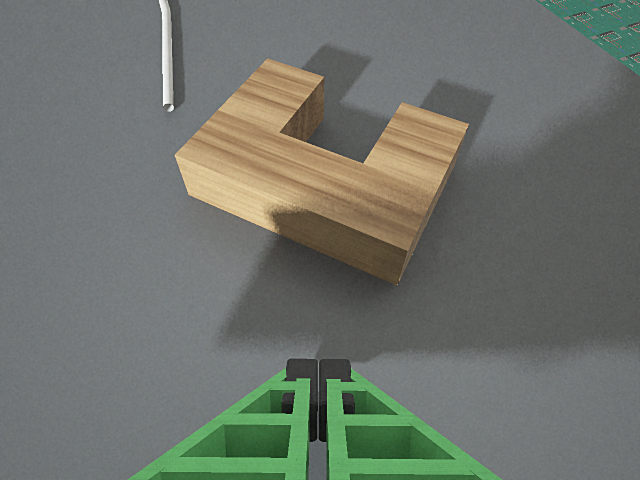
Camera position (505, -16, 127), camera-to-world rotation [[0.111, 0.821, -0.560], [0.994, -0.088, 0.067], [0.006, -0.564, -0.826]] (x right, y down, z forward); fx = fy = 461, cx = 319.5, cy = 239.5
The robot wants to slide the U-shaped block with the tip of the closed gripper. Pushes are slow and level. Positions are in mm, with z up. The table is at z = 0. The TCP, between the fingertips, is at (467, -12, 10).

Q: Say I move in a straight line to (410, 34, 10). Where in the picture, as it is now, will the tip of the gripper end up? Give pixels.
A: (434, 192)

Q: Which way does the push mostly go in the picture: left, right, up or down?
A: up

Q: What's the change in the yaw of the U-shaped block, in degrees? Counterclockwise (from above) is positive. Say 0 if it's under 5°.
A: 32
